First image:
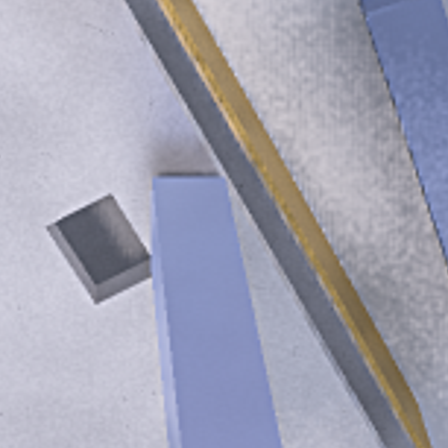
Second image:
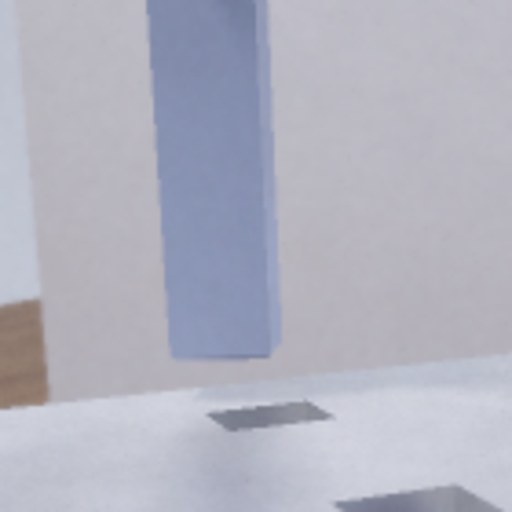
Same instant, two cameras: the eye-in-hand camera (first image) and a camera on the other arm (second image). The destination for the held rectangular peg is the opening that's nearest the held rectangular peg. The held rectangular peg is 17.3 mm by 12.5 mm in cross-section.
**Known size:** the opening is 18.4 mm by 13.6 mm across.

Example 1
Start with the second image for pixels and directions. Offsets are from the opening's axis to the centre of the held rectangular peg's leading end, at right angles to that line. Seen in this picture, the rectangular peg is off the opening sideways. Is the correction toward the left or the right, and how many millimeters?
Toward the right, 6.7 mm
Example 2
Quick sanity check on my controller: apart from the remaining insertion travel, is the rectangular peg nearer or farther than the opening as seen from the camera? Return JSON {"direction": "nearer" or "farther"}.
{"direction": "farther"}
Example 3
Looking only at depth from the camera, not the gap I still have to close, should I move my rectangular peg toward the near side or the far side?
Toward the near side.
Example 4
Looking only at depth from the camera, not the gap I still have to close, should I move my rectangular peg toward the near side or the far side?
Toward the near side.
